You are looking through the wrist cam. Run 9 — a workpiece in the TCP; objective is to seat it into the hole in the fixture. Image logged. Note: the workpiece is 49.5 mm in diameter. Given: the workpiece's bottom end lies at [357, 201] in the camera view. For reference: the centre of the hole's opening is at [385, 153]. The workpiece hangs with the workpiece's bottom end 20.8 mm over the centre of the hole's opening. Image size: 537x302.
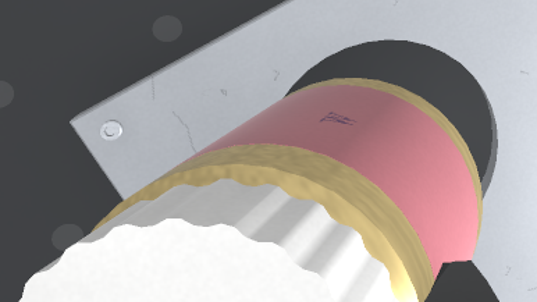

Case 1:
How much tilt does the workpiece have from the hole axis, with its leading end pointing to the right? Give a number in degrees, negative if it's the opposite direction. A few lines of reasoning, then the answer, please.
Leading end at [357, 201]
30 mm back along its center line: [296, 277]
If it were straight, that would be at [361, 268]
The difference has a component of 67.1 px to the left
At about 6.87 px/mm, that's 67.1 / 6.87 = 9.8 mm
Its rear end leans asin(9.8 / 30) = 19° that way, so its leading end points to the right
Answer: 19
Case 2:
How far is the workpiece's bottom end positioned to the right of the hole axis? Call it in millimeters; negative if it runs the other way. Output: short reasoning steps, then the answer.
Leading end at [357, 201], hole at [385, 153]
Gap along the axis ≈ 20.8 mm
Pushed straight in, it lands at [355, 167]
Its miss has a component of 31.4 px to the left
Scale that way ≈ 4.77 px/mm
Offset = 31.4 / 4.77 = 6.6 mm
Answer: -6.6
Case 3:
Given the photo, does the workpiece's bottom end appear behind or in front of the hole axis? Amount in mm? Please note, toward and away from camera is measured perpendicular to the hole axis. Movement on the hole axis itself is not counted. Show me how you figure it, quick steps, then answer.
Leading end at [357, 201], hole at [385, 153]
Gap along the axis ≈ 20.8 mm
Pushed straight in, it lands at [355, 167]
Its miss has a component of 8.2 px away from the viewer
Scale that way ≈ 4.45 px/mm
Offset = 8.2 / 4.45 = 1.8 mm
Answer: Behind, 1.8 mm
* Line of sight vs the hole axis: 17 degrees
